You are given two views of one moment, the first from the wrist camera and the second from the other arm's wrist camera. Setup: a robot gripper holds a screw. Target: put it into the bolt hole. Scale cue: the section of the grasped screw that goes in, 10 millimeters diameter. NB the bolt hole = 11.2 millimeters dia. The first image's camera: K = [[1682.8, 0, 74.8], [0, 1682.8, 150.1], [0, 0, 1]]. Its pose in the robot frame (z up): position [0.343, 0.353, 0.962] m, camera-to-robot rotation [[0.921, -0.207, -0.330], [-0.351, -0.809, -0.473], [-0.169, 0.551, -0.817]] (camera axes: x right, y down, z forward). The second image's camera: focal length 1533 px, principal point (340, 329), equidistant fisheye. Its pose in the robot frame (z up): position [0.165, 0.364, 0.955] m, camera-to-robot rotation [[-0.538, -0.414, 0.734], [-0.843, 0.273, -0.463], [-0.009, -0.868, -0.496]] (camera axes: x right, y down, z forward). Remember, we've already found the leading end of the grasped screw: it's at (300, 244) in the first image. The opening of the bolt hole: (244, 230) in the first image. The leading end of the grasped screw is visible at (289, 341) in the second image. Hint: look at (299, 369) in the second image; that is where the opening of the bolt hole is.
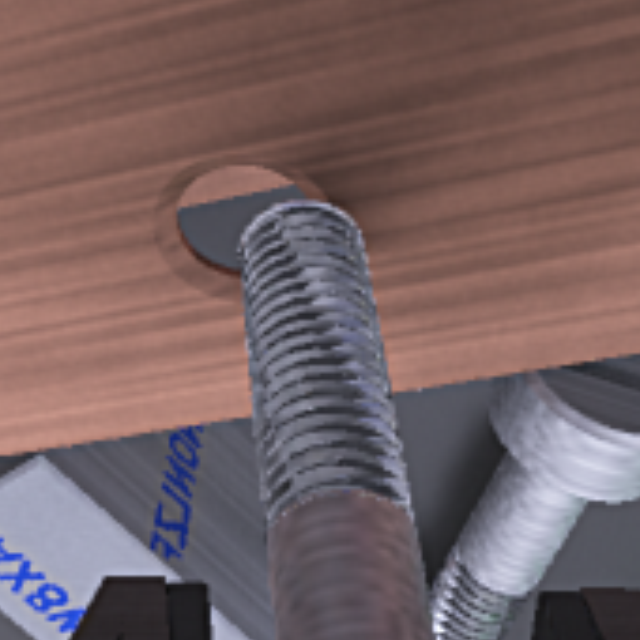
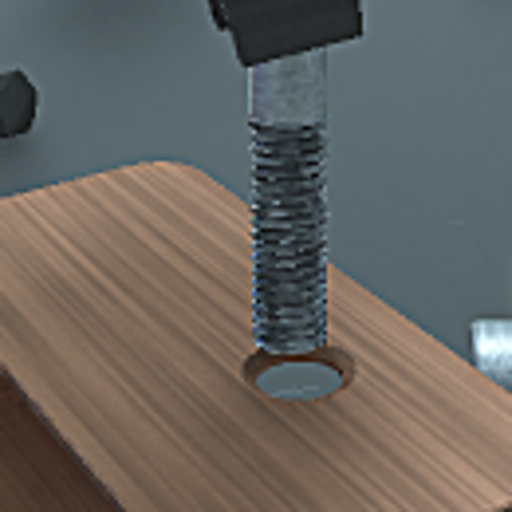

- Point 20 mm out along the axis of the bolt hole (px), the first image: (219, 398)
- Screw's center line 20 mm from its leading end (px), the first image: (325, 429)
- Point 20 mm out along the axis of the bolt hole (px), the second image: (295, 228)
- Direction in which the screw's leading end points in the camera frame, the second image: [0.00, 0.93, 0.36]
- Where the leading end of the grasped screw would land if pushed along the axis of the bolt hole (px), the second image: (290, 352)
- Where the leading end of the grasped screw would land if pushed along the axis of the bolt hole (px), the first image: (301, 232)
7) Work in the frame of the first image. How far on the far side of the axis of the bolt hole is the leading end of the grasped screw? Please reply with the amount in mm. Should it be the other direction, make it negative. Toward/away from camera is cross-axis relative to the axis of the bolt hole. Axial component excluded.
-1
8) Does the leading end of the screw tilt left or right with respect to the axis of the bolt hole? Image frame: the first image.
Left
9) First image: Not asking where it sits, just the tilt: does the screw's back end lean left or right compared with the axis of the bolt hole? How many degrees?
9 degrees right
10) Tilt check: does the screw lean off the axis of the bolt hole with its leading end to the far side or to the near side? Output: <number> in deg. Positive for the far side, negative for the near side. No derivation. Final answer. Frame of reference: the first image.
-2
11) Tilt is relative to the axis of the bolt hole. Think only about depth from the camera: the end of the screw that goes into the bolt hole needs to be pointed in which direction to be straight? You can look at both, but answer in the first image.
Away from the camera
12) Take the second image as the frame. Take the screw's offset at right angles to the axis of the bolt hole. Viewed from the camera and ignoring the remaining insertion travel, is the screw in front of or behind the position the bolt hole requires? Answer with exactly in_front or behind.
behind
